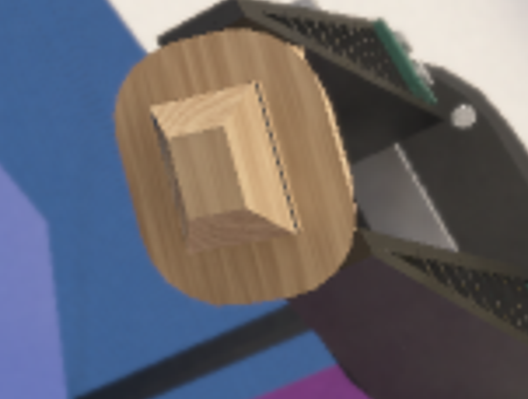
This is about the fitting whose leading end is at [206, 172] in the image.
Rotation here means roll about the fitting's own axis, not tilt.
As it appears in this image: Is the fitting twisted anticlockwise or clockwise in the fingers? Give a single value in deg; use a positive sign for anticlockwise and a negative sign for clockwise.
-14
